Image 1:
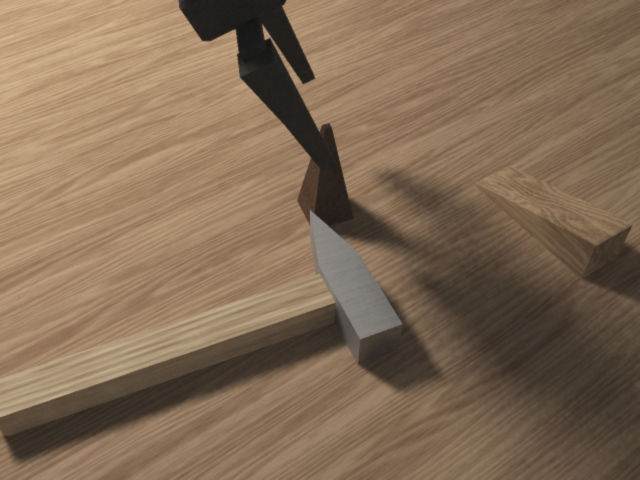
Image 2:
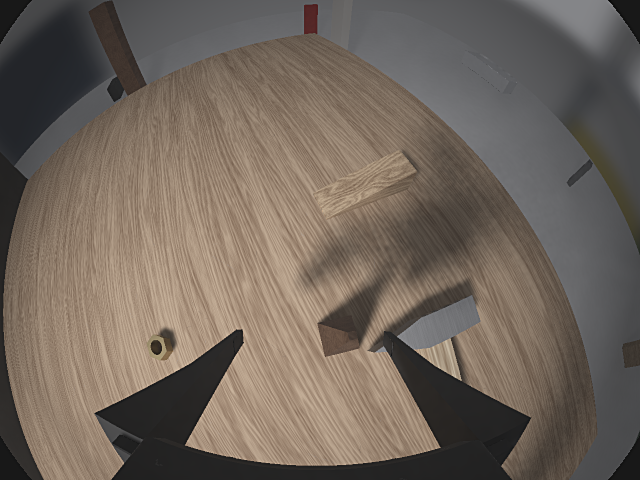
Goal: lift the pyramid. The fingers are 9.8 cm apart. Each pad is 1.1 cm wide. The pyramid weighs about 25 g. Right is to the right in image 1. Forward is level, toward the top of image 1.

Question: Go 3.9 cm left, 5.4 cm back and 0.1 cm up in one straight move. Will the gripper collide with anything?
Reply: No
